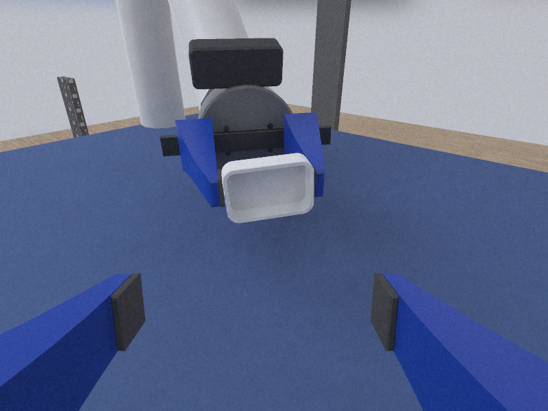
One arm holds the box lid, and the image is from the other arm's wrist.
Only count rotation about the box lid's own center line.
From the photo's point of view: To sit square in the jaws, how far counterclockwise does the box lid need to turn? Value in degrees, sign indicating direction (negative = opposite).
-3
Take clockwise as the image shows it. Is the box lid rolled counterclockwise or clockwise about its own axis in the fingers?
Counterclockwise
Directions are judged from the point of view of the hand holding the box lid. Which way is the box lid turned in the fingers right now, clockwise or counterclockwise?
Clockwise
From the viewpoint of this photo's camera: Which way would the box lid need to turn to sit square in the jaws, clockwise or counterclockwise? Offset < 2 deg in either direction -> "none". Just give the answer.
Clockwise
